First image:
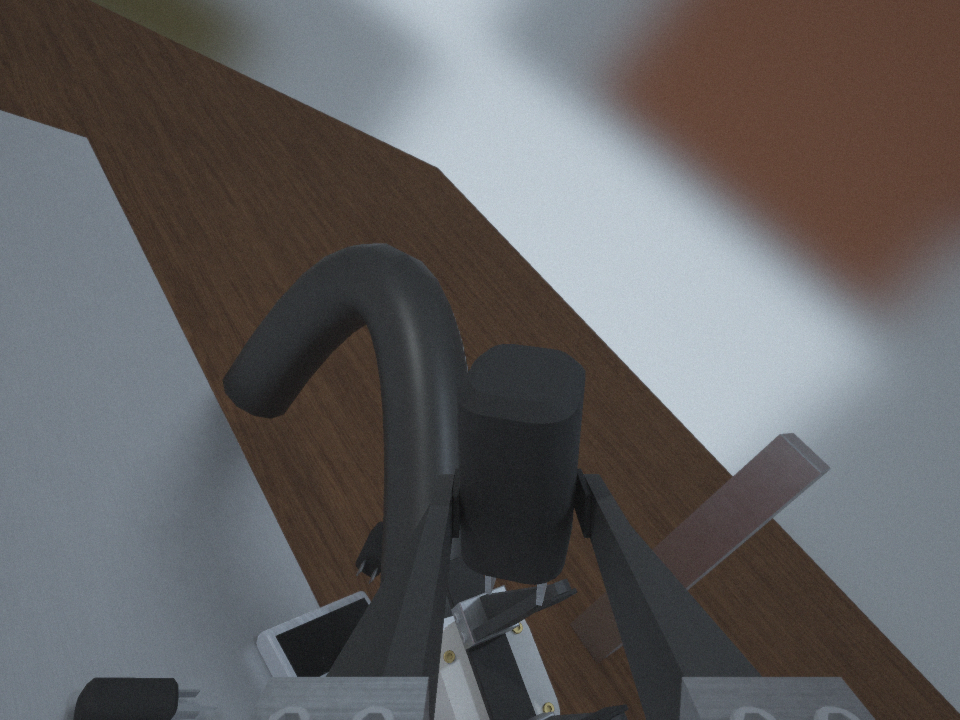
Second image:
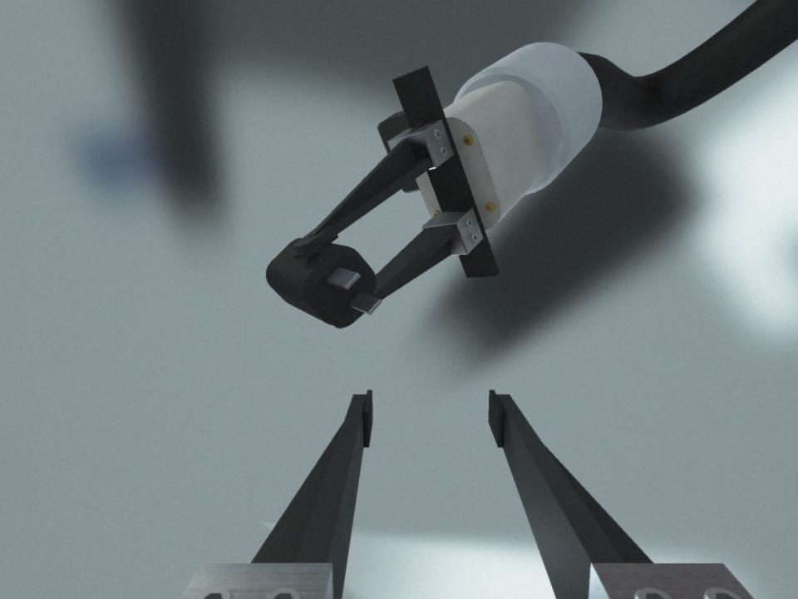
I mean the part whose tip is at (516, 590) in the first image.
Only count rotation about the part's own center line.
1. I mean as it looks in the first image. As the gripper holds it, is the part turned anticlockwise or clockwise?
clockwise
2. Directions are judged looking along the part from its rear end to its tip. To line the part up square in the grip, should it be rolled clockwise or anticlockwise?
anticlockwise
